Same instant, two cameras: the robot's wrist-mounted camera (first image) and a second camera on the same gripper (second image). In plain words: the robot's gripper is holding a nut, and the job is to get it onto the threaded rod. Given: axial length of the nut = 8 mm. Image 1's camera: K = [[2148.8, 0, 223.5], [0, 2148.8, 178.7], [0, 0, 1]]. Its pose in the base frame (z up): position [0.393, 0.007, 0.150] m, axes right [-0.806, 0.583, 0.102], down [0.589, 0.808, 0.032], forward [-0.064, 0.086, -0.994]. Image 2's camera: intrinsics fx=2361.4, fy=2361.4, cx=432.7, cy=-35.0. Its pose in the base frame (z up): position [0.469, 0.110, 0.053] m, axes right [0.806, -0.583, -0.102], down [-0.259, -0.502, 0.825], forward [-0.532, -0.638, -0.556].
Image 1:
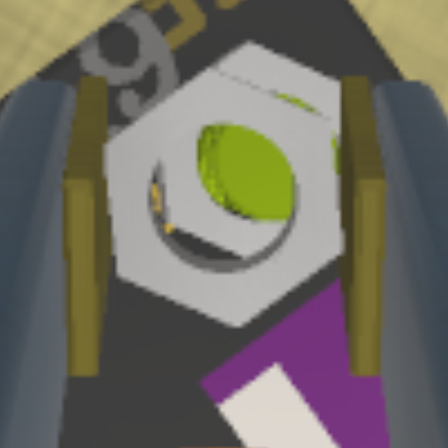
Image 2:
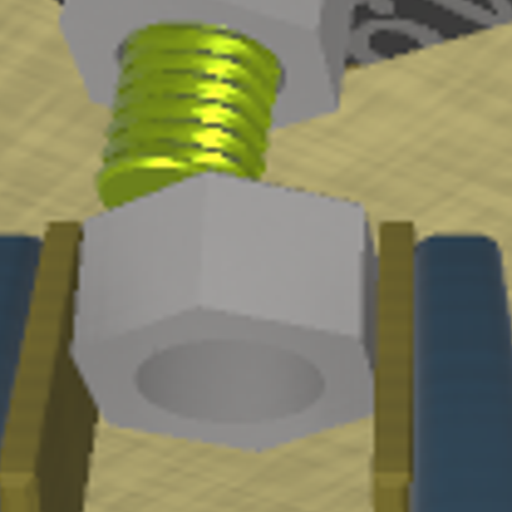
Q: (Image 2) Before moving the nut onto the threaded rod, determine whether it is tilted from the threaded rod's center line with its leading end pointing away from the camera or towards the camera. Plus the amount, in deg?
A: away, 3°
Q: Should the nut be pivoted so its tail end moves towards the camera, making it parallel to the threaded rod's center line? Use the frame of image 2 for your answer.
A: no
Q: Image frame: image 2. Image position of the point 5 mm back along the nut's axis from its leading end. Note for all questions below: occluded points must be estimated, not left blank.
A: (233, 326)
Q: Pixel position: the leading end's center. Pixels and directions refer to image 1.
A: (223, 190)
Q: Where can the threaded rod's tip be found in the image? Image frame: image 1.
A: (276, 158)
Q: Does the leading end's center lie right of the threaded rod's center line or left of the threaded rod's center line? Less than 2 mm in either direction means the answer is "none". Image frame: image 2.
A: right
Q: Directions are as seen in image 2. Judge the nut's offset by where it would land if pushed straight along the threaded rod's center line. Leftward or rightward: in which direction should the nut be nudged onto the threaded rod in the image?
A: Leftward
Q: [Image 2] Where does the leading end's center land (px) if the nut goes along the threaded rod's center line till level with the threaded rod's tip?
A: (246, 192)
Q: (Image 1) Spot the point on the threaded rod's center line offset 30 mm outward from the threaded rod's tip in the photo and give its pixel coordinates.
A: (337, 169)
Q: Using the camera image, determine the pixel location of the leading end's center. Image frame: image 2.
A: (237, 248)
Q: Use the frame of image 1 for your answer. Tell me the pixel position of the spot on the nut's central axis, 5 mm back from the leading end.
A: (223, 195)
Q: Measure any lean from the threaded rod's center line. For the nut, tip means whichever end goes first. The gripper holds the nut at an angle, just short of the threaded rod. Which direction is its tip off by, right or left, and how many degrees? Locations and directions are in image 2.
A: Left, 5 degrees
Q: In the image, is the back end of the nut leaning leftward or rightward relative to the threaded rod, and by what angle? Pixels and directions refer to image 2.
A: Rightward, 5°
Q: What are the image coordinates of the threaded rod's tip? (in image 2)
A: (175, 204)
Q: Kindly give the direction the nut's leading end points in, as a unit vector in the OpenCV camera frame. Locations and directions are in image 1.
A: [0.00, -0.06, 1.00]
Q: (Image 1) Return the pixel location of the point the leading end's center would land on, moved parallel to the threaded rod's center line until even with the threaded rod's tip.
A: (218, 188)
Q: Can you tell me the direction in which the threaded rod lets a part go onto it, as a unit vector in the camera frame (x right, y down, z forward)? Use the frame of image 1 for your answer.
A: [-0.10, -0.03, 0.99]
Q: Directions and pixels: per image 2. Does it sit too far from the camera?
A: No.
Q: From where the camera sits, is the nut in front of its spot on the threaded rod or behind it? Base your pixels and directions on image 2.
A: in front
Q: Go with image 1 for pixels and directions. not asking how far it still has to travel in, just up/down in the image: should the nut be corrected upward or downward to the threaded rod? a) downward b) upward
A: b
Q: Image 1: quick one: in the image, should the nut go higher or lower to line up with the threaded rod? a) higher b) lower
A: a
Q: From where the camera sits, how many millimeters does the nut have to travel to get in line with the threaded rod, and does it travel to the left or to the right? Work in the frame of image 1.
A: 4 mm, to the right
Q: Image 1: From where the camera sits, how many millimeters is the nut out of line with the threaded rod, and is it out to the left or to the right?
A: 4 mm, to the left
